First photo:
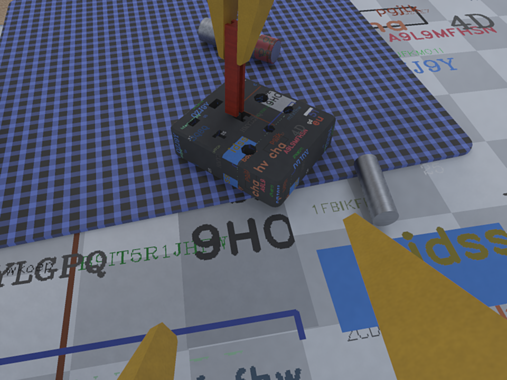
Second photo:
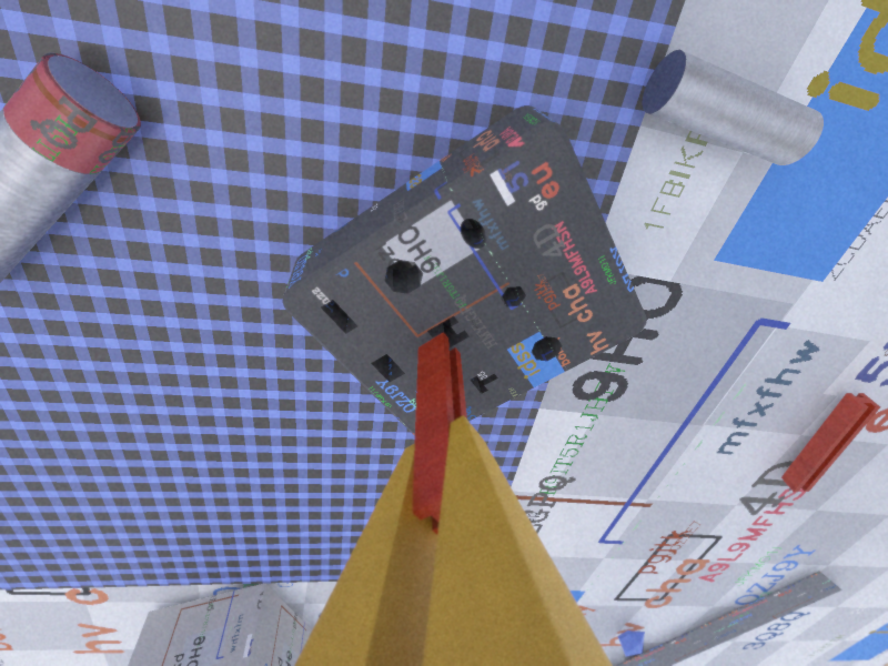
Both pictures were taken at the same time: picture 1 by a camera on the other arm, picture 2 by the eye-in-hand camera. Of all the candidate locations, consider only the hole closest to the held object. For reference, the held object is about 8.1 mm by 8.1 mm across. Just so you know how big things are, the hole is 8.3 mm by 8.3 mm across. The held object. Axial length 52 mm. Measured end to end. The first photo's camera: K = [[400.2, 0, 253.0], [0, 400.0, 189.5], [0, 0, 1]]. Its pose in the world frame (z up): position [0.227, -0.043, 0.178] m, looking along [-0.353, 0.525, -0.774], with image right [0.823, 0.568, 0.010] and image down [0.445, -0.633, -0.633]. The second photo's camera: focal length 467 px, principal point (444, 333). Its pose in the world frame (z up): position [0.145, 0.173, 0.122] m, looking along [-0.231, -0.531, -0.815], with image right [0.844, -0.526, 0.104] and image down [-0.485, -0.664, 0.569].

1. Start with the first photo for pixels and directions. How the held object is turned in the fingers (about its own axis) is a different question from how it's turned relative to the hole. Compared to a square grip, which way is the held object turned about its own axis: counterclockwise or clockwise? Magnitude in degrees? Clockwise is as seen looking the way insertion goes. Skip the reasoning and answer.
0 degrees
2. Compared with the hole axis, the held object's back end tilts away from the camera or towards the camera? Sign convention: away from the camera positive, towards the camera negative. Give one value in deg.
6
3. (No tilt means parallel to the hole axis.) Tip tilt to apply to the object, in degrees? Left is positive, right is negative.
-2°
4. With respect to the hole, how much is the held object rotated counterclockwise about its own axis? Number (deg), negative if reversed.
2
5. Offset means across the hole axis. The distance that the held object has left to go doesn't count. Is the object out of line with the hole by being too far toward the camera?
No
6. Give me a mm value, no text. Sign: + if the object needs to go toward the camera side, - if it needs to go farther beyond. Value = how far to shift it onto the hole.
1.2
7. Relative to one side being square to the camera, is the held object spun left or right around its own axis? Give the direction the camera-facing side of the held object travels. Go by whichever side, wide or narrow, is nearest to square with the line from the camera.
Left
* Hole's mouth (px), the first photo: (241, 115)
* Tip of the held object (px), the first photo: (234, 111)
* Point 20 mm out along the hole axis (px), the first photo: (241, 88)
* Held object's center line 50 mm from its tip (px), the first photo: (235, 28)
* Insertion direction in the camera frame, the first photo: [-0.01, 0.63, 0.77]
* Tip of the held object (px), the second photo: (439, 350)
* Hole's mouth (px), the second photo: (448, 333)
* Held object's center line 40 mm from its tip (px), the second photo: (443, 463)
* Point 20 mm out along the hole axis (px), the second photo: (458, 383)
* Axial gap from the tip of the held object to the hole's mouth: 2.3 mm
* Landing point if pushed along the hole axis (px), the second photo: (438, 345)
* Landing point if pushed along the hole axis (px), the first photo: (234, 114)
